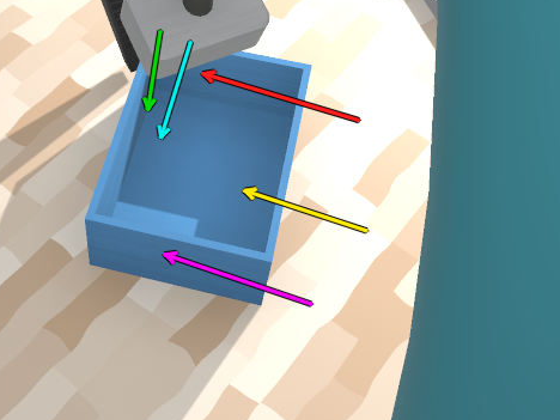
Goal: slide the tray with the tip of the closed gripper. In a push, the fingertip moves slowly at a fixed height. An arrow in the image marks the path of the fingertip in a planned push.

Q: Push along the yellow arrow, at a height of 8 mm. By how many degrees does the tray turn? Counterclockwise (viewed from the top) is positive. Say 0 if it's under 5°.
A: 0

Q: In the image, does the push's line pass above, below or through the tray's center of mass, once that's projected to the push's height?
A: Through it

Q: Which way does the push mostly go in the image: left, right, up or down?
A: left

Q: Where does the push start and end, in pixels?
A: From (366, 230) to (244, 190)
